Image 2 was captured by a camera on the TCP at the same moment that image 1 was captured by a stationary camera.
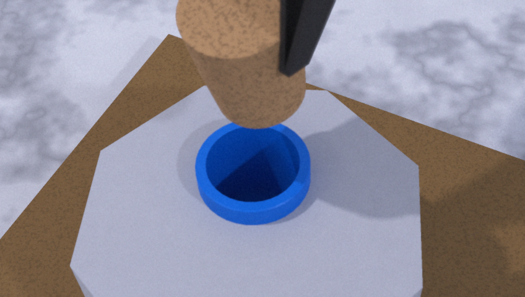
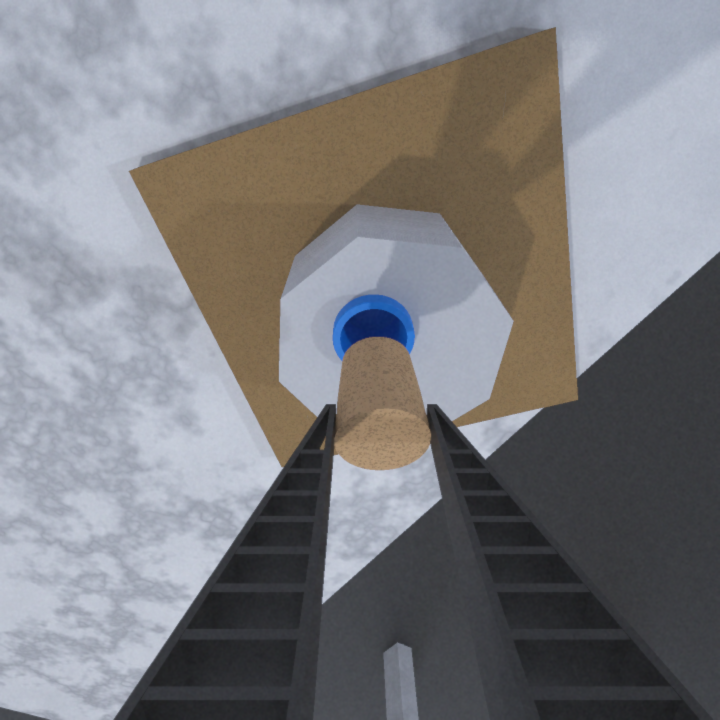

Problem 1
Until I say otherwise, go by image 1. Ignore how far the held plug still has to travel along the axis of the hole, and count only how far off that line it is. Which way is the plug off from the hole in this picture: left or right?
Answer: right
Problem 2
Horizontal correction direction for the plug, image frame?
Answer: left
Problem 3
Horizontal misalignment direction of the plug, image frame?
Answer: right
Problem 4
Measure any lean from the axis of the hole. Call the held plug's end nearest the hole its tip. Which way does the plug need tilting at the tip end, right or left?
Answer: Left
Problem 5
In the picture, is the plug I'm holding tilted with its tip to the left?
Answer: No
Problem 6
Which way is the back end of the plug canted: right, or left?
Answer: It's canted left.
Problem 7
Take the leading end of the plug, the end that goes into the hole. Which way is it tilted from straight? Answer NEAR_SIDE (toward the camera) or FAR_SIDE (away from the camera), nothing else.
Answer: FAR_SIDE
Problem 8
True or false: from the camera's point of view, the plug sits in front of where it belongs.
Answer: False
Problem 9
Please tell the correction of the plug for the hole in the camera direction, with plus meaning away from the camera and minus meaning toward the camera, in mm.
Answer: -3.9 mm
